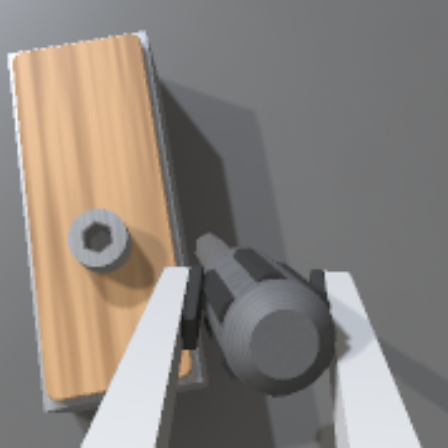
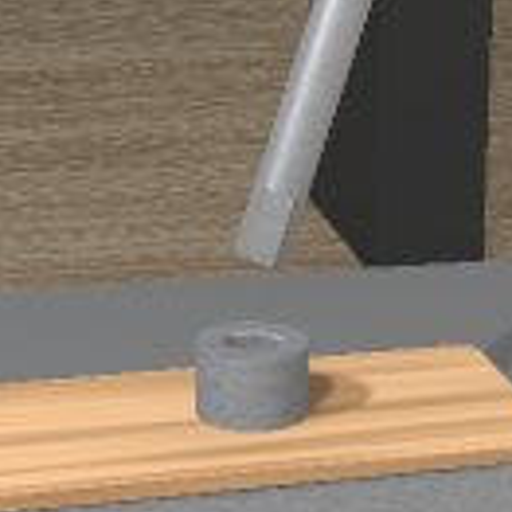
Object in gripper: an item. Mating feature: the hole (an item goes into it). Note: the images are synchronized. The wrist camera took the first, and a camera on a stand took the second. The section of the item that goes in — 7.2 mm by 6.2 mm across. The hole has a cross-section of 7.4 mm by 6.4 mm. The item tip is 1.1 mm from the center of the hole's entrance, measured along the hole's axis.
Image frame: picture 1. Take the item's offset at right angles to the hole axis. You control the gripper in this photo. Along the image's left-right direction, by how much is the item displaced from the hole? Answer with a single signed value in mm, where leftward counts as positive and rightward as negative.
-27 mm
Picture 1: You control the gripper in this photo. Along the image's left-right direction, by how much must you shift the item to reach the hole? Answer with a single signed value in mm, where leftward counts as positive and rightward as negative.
+27 mm
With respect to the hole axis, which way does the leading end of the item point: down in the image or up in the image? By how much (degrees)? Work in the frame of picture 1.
up, 19°
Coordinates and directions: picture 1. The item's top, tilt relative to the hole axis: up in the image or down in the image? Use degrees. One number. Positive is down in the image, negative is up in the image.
19
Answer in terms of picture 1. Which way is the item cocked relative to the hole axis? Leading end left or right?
left
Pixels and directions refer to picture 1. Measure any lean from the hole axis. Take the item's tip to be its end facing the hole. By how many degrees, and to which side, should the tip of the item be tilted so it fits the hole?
9° to the right
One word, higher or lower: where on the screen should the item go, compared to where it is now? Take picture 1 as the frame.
higher
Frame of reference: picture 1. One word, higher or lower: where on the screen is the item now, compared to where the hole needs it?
lower
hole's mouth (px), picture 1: [97, 237]
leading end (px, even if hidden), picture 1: [208, 247]
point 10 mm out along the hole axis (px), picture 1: [89, 228]
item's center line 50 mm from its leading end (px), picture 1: [236, 282]
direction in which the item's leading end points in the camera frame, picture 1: [-0.15, -0.02, 0.99]
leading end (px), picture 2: [256, 262]
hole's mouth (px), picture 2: [252, 340]
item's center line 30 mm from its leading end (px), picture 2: [327, 47]
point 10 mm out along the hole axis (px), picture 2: [252, 264]
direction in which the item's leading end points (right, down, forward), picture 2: [-0.33, 0.91, 0.24]
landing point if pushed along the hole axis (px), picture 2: [256, 270]
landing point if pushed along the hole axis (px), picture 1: [208, 247]
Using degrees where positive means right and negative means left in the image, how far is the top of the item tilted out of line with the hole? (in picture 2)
18°
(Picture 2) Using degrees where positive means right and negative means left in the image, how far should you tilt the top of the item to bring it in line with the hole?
-18°
